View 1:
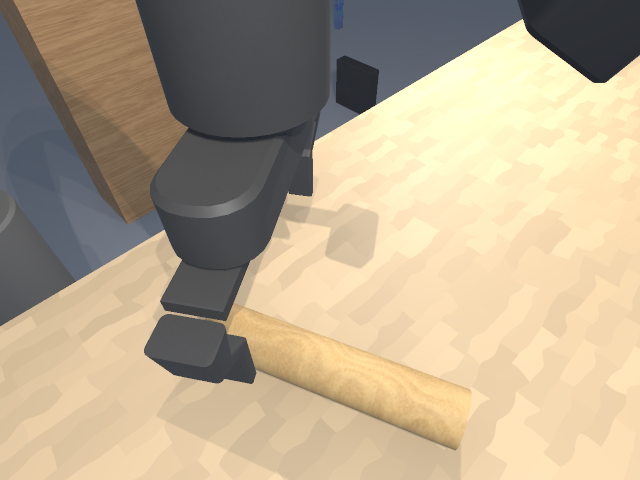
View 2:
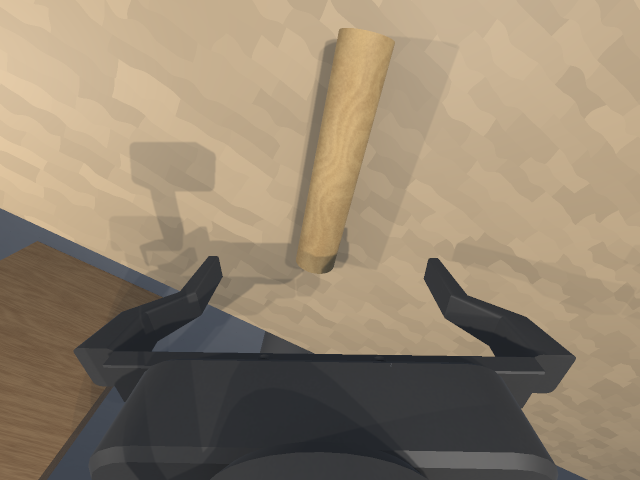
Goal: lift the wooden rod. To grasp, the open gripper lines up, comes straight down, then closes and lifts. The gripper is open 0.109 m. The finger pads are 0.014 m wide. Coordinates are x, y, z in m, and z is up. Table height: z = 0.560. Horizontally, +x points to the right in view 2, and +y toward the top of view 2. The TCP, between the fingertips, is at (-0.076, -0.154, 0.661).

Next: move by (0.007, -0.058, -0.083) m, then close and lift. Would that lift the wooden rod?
No.

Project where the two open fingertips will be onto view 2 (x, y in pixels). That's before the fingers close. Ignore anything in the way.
(270, 268) and (390, 269)

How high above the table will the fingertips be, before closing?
0.019 m
